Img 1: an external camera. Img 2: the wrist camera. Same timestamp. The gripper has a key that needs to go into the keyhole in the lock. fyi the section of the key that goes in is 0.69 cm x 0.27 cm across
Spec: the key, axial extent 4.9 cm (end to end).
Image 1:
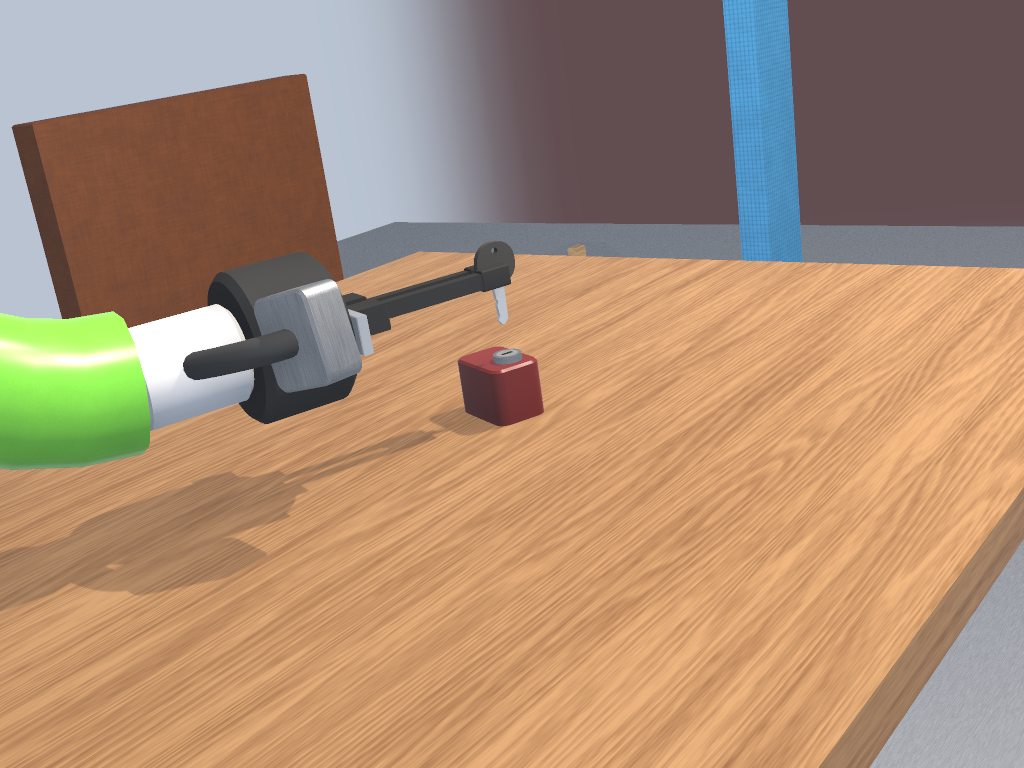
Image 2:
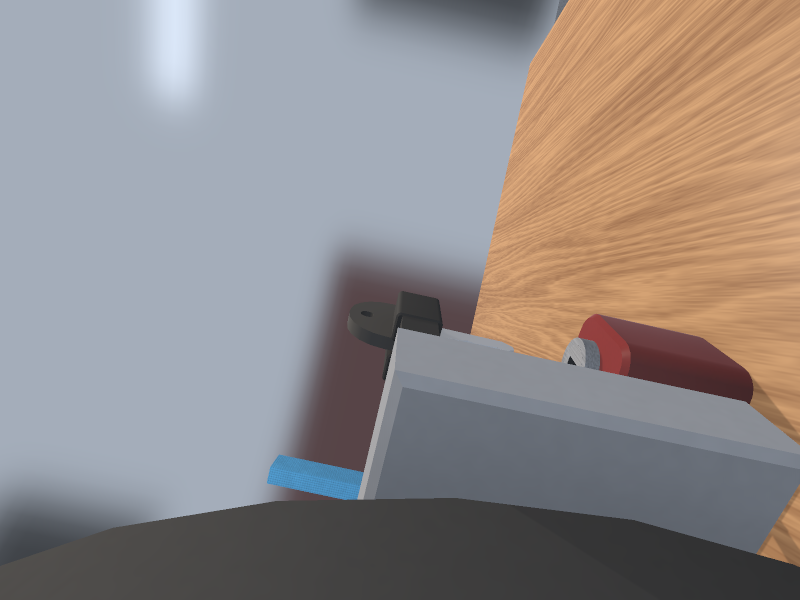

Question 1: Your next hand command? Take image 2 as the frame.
It's lined up and straight, so slide it straight in.
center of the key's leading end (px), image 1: [502, 323]
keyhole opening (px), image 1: [507, 353]
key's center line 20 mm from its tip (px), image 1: [498, 290]
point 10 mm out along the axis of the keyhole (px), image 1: [504, 337]
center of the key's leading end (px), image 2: [512, 352]
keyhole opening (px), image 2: [572, 365]
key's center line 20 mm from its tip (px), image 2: [446, 337]
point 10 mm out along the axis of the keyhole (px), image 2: [539, 358]
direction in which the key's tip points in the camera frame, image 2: [0.97, 0.22, 0.03]
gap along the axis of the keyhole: 18.2 mm
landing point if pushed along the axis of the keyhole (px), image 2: [571, 365]
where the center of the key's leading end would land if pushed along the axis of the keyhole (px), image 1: [507, 353]
